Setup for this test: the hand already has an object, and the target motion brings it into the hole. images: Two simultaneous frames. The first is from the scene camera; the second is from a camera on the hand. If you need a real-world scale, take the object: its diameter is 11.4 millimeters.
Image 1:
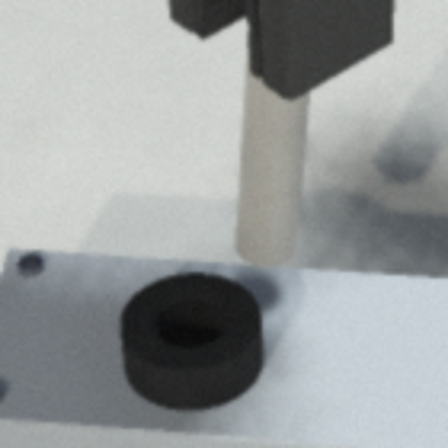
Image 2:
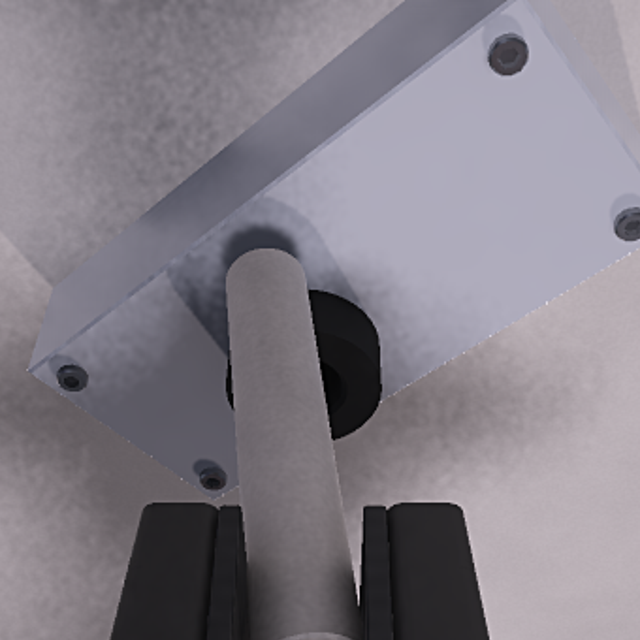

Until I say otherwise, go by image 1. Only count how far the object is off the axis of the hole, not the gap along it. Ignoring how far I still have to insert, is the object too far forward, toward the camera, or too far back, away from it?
It's too far back.
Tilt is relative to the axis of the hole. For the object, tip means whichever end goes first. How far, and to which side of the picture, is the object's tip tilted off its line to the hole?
5° to the left
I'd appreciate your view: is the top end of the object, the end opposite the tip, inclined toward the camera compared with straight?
Yes
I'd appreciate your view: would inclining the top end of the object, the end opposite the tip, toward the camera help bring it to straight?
No
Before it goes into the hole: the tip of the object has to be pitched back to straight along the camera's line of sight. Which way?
Toward the lens
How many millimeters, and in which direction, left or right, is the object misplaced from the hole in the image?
14.5 mm, right
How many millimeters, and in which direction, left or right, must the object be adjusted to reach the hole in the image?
14.5 mm, left
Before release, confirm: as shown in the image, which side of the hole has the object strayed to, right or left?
Right
